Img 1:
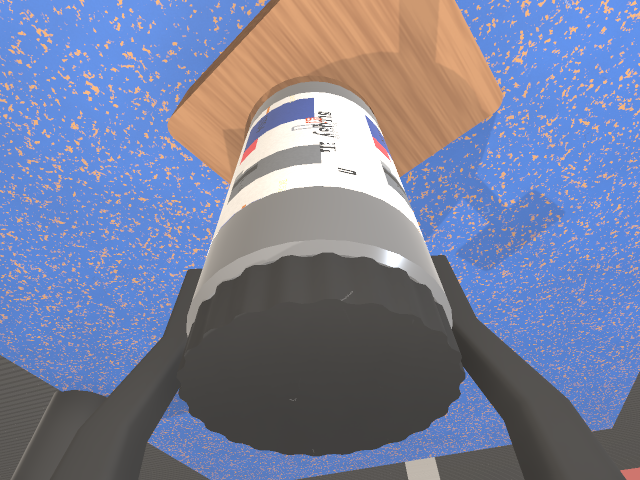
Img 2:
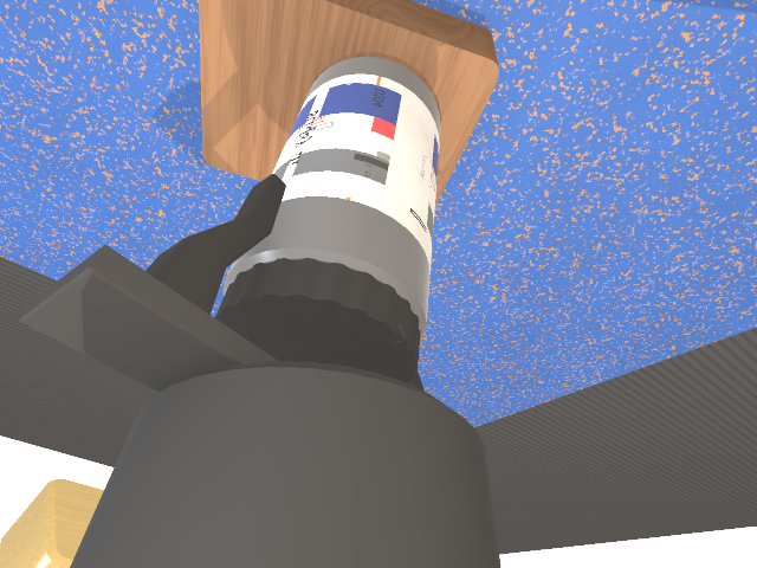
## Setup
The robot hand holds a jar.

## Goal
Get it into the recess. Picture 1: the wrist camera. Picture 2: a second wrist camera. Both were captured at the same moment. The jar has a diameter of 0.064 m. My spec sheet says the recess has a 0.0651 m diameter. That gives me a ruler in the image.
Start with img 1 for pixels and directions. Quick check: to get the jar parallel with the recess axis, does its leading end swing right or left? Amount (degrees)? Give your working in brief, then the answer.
Leading end at (314, 150)
50 mm back along its center line: (316, 207)
If it were straight, that would be at (319, 212)
The difference has a component of 2.4 px left
At about 2.66 px/mm, that's 2.4 / 2.66 = 0.9 mm
Its rear end leans asin(0.9 / 50) = 1° that way, so its leading end points right
Final answer: 1° left

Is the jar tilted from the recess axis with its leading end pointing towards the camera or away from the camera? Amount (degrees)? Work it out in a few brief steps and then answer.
If it were straight, the jar would be seen about 28° from end-on
It's seen about 24° from end-on
Its rear end leans 28 - 24 = 4° towards the camera, so its leading end points away from the camera
Final answer: 4° away
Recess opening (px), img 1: (312, 145)
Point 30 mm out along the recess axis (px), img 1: (314, 178)
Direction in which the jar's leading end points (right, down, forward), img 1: [-0.02, -0.62, 0.79]
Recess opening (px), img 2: (372, 123)
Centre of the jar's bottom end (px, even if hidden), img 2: (372, 124)
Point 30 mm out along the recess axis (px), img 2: (365, 159)
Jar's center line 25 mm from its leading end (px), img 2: (364, 156)
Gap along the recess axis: 3.0 mm
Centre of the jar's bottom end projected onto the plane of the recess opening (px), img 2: (372, 121)
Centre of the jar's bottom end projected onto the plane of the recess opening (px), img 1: (314, 147)

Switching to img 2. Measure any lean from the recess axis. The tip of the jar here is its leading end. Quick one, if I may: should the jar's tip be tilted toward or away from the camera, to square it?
Away

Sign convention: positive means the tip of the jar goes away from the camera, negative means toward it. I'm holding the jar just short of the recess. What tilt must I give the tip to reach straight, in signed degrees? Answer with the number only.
3
